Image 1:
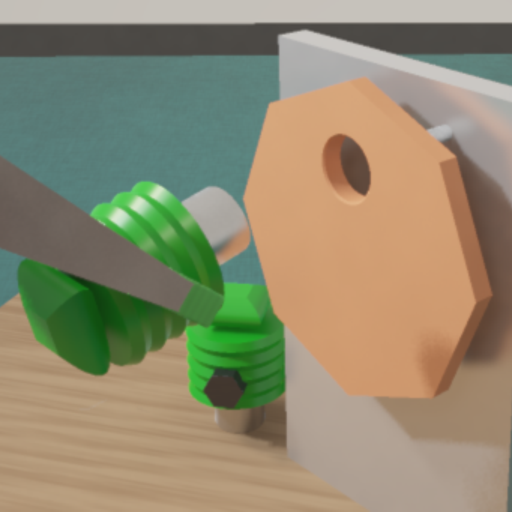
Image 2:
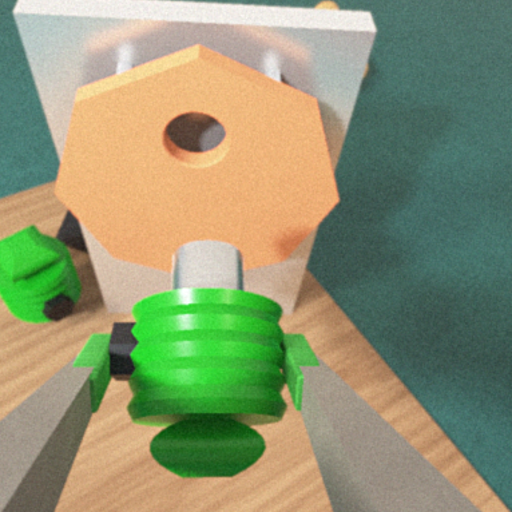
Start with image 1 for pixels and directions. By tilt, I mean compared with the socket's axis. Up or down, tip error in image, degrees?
Up 12°
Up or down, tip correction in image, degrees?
Down 12°
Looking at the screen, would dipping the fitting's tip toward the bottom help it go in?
Yes
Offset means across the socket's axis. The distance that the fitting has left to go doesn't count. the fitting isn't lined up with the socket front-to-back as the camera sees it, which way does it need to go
back, away from the camera
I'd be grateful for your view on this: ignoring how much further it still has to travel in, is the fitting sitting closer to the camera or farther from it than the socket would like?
closer
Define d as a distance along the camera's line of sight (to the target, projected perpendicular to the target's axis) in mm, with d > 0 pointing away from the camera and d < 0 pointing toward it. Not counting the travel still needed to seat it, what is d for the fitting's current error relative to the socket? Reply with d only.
-3.5
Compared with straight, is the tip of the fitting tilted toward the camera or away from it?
The tip is tilted 6° toward the camera.
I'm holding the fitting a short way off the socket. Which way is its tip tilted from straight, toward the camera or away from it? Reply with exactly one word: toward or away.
toward
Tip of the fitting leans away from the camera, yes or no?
No
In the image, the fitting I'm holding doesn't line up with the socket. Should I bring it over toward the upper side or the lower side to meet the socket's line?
upper
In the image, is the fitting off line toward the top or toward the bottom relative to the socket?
Toward the bottom
